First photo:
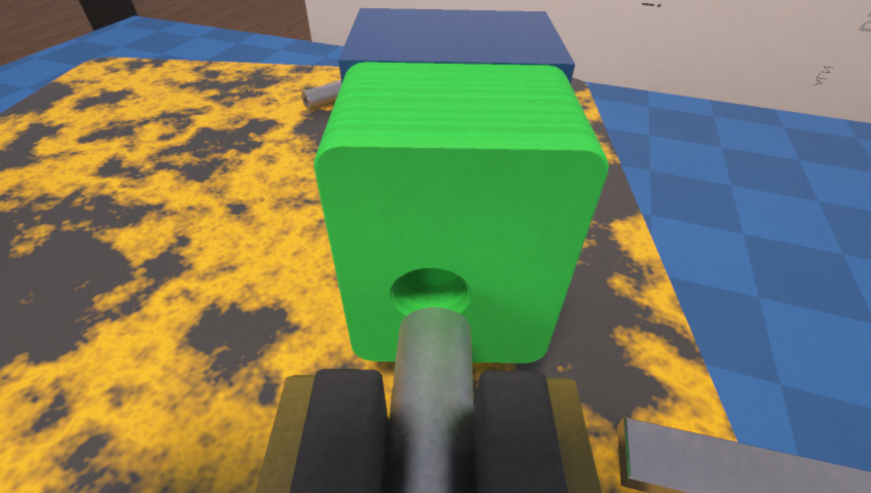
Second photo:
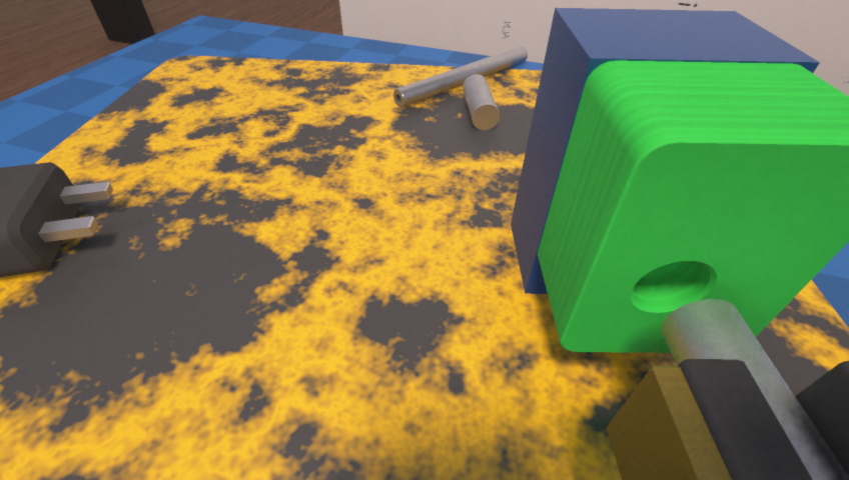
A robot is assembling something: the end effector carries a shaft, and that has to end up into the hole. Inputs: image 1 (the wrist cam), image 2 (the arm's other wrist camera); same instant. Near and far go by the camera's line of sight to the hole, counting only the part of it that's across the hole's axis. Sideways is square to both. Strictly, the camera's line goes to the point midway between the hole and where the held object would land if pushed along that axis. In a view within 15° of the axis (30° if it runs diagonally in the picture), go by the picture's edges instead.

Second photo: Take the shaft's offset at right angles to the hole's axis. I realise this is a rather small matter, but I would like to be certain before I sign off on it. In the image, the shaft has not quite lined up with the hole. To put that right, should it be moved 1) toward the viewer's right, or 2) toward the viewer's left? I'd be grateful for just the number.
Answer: 2

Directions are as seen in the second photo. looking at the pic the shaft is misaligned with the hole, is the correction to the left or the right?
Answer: to the left

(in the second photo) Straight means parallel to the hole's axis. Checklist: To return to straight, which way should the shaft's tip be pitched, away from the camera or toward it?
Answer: The tip should be pitched 3° toward the camera.

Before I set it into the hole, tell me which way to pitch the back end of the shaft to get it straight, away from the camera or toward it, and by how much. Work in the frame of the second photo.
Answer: Away from the camera by 3°
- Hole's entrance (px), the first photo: (430, 296)
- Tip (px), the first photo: (435, 331)
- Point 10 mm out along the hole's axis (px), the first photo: (430, 333)
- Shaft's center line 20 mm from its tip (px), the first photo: (431, 423)
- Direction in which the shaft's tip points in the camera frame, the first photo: [0.03, -0.66, 0.75]
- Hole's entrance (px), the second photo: (672, 288)
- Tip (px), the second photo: (698, 322)
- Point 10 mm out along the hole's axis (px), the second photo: (691, 324)
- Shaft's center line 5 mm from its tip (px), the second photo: (709, 342)
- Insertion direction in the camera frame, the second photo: [0.00, -0.70, 0.72]
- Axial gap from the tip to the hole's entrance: 10.0 mm
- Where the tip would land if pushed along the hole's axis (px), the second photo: (678, 286)
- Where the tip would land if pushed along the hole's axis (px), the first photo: (435, 294)
